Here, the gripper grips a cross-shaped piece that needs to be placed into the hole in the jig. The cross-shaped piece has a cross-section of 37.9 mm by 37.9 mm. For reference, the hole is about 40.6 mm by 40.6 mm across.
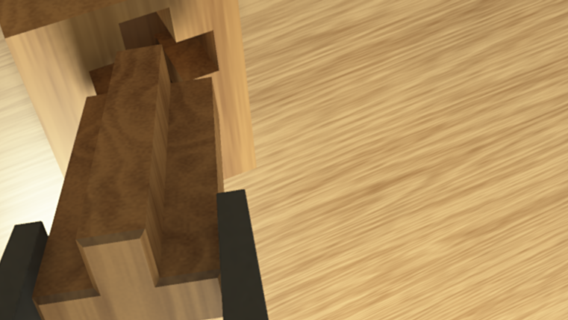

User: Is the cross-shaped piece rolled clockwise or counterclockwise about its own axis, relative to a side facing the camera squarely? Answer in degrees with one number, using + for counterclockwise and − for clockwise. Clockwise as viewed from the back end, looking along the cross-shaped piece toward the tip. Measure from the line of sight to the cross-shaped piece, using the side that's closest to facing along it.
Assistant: 18

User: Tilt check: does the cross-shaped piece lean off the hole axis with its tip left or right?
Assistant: right

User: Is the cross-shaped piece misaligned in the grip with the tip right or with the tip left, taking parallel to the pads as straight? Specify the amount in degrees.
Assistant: 0°

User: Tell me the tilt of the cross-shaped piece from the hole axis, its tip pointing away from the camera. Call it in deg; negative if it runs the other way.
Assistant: 17

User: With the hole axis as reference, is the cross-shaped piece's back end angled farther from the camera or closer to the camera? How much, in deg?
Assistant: 17° closer

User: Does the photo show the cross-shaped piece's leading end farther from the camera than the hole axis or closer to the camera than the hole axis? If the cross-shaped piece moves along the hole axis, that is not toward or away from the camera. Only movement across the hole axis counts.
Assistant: farther

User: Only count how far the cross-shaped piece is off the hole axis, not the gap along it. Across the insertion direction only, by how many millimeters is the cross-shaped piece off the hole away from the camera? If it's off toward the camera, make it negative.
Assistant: +1.2 mm

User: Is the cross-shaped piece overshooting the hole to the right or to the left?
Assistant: left

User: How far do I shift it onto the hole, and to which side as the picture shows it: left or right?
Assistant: 5.9 mm to the right

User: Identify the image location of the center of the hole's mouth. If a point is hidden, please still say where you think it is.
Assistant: (157, 70)

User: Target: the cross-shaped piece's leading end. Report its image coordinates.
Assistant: (154, 104)

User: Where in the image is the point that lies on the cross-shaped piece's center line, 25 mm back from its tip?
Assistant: (149, 146)

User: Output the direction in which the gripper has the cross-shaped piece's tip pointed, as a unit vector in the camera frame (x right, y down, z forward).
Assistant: [-0.07, -0.58, 0.81]

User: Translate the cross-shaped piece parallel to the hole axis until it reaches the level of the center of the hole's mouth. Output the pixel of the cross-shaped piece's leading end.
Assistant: (142, 82)
